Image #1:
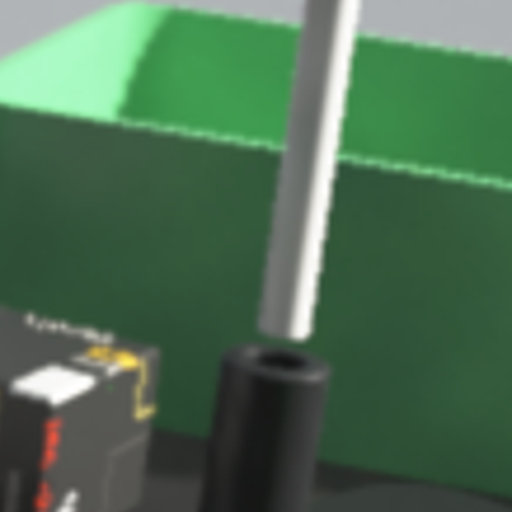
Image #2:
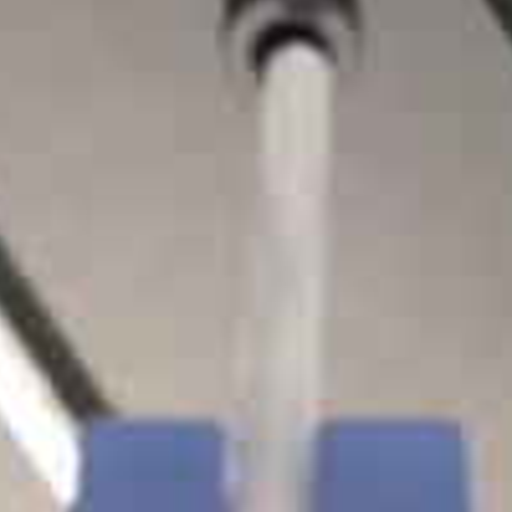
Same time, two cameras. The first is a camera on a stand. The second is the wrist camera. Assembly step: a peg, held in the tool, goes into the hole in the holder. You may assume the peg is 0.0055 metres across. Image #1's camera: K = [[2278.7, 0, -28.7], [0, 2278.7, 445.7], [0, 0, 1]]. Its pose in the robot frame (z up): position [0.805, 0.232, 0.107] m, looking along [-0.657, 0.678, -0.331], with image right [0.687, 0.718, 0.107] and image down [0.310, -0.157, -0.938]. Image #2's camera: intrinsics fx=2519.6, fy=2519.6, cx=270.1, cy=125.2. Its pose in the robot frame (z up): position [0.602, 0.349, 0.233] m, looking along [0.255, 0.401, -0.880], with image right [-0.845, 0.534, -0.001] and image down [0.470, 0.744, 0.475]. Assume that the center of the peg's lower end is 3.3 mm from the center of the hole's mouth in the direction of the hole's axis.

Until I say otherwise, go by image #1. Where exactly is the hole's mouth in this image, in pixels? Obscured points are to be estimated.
[276, 359]
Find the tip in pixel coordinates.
[282, 330]
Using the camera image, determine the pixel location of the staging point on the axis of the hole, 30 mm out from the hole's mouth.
[317, 99]
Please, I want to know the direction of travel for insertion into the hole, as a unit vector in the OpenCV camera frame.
[-0.11, 0.94, 0.33]
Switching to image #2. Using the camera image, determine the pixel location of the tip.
[298, 75]
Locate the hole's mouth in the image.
[291, 54]
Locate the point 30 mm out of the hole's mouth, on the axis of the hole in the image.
[293, 228]
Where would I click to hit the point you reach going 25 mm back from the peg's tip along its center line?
[289, 213]
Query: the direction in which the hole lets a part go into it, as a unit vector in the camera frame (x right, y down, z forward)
[0.00, -0.48, 0.88]
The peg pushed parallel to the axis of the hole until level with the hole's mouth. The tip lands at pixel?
[298, 58]
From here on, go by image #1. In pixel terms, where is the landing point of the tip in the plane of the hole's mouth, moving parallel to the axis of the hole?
[277, 357]
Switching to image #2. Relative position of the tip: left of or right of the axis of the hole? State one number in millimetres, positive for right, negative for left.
0.6
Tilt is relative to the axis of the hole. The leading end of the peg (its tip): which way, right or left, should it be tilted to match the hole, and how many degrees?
Left, 2°
